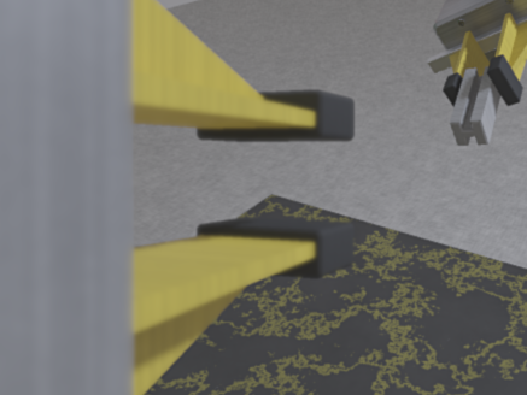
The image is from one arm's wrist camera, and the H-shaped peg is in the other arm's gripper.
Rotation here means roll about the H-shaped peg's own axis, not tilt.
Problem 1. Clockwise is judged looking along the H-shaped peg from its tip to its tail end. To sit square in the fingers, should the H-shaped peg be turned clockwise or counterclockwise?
Counterclockwise

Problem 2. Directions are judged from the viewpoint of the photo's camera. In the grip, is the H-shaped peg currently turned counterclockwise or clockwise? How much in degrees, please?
Clockwise, 16°

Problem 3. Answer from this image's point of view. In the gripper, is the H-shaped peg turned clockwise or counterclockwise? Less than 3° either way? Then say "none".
Clockwise

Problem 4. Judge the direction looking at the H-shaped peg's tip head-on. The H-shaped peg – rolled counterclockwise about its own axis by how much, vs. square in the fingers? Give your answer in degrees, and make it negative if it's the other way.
-16
